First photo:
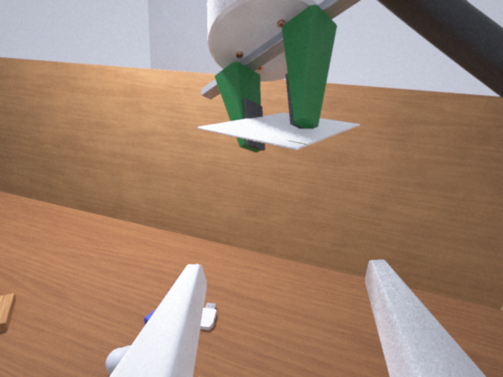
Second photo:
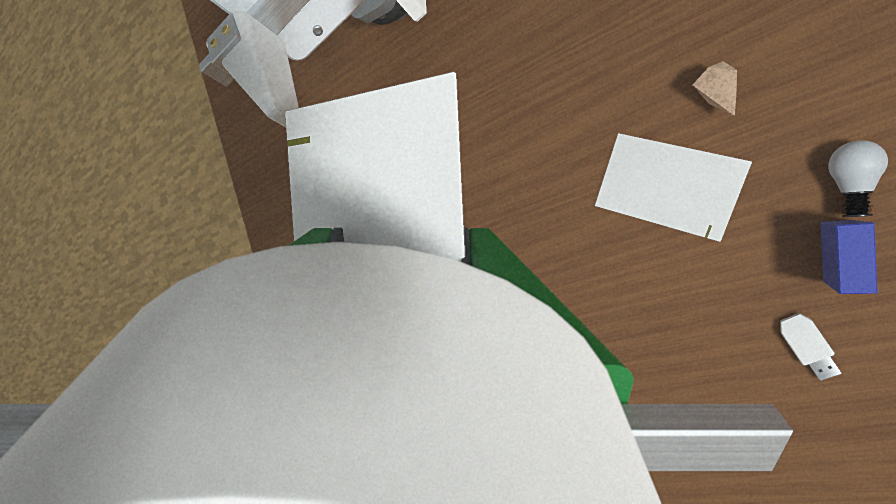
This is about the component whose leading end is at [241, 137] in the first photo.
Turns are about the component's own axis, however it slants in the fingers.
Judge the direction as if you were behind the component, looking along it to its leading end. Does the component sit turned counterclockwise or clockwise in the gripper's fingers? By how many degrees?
Counterclockwise, 30°

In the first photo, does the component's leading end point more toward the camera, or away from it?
Toward

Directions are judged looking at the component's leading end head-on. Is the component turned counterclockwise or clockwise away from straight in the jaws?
Clockwise
